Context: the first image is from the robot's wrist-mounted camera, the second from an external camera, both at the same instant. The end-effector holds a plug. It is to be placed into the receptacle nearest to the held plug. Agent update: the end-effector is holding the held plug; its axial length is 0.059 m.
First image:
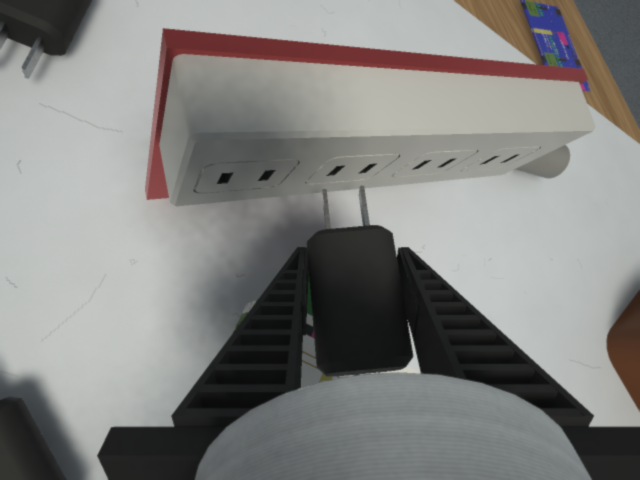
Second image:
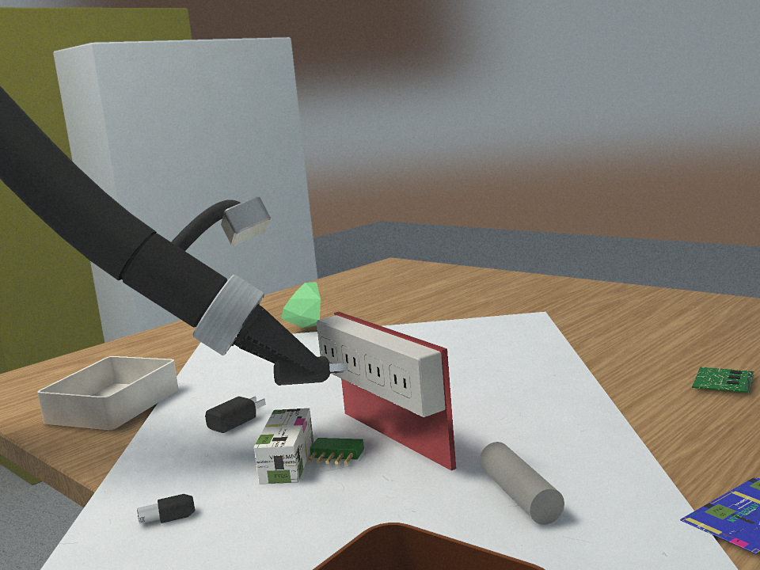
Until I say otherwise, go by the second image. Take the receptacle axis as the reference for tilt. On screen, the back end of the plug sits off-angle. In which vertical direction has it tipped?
Up
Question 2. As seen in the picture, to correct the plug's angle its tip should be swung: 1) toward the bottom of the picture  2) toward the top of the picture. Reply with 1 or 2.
2
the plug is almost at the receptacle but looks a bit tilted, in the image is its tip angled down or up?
its tip is angled down.
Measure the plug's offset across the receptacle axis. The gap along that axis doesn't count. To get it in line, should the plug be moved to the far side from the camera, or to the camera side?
To the camera side, 4 mm.
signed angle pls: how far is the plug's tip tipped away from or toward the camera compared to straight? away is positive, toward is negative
-9°
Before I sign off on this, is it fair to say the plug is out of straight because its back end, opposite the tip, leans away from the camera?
Yes
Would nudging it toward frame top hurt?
No
